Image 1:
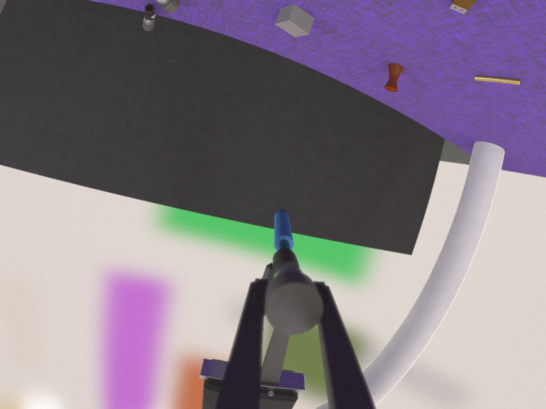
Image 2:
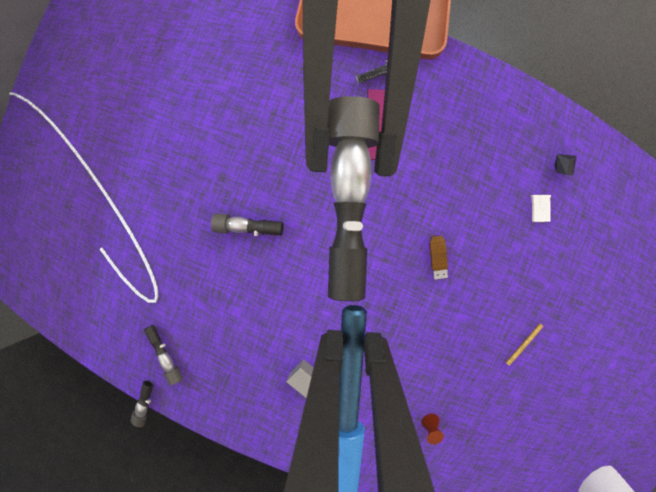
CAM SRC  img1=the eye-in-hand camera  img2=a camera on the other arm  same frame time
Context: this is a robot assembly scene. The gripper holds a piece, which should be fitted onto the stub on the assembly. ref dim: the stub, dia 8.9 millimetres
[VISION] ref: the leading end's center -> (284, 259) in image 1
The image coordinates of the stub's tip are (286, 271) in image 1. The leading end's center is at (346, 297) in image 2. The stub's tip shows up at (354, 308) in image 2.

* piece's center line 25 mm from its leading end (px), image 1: (286, 271)
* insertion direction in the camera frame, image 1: [-0.01, -0.17, 0.98]
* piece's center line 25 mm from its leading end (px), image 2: (349, 230)
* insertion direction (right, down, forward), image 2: [-0.04, 0.99, 0.17]
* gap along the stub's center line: 0.0013 m
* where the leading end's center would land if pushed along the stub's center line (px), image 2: (346, 300)
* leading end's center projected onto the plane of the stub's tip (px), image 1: (284, 259)

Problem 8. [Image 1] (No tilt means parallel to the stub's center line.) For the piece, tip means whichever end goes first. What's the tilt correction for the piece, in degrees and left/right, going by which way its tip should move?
2° right

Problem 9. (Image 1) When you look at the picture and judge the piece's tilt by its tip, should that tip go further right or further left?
The tip should go further right.

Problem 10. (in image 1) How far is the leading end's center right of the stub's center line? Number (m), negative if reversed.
-0.0004

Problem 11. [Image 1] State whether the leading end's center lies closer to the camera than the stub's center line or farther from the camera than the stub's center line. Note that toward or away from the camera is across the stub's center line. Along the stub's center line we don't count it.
closer

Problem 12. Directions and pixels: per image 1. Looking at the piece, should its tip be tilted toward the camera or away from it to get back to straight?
toward

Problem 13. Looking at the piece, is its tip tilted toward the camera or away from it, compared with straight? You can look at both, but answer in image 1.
away
